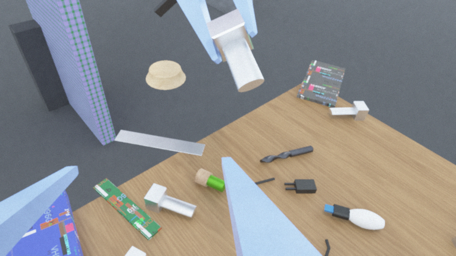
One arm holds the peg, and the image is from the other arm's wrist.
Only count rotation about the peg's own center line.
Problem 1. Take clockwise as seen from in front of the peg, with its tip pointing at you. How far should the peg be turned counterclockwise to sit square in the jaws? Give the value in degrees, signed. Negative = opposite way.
+18

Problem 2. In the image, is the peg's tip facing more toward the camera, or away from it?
toward
